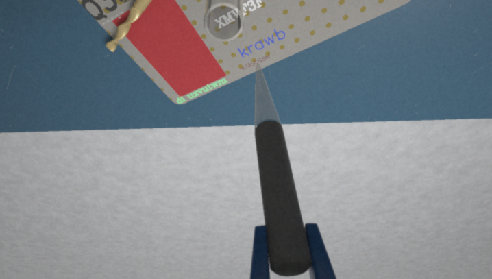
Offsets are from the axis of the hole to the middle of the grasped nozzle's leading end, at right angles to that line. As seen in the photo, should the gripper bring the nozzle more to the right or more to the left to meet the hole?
It should bring it more to the left.
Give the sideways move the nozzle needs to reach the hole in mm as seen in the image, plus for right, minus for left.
-17.0 mm
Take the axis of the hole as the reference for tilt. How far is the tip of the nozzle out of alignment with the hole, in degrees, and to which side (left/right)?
2 degrees, left
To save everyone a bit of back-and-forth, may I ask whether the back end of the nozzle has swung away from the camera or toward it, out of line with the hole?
Toward
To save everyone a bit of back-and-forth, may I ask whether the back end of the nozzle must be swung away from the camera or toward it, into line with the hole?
Away
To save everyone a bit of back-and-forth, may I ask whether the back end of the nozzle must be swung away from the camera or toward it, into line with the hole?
Away
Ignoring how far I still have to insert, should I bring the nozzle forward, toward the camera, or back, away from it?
I should bring it forward.
